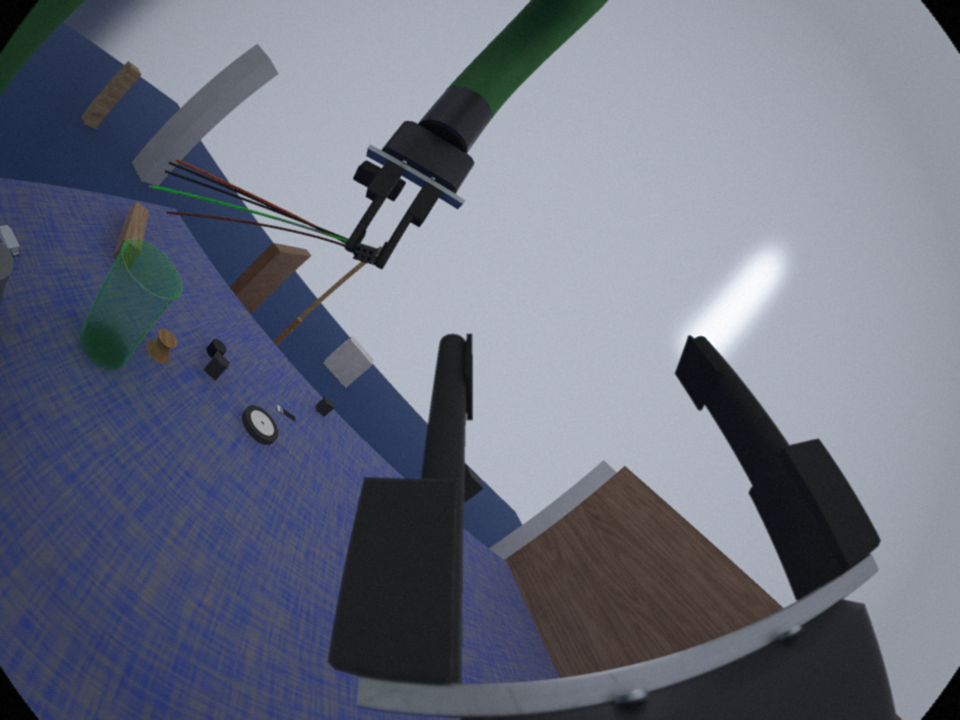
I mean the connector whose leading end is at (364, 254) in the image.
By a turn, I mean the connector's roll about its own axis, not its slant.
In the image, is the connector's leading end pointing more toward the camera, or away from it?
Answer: toward

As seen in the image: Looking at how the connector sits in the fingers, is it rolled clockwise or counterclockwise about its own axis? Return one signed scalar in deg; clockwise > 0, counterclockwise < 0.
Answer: -11

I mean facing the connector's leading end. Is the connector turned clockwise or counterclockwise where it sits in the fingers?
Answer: counterclockwise

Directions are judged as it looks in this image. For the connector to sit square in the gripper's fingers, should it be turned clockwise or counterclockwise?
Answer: clockwise

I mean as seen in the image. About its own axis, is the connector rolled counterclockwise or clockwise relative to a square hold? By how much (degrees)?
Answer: counterclockwise, 11°
